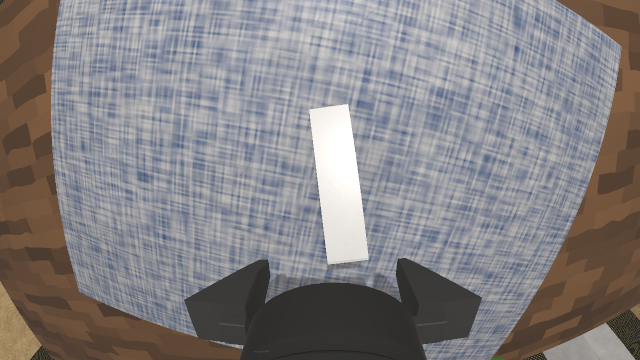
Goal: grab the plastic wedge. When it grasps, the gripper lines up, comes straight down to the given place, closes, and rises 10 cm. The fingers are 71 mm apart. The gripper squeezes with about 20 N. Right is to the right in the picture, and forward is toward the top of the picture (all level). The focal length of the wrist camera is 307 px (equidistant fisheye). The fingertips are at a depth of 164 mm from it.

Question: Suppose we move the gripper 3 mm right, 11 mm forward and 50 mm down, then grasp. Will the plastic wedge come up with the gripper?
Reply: No.

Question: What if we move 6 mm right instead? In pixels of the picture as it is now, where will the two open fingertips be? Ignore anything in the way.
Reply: (280, 268) and (407, 266)

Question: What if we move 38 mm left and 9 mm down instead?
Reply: (212, 254) and (329, 257)
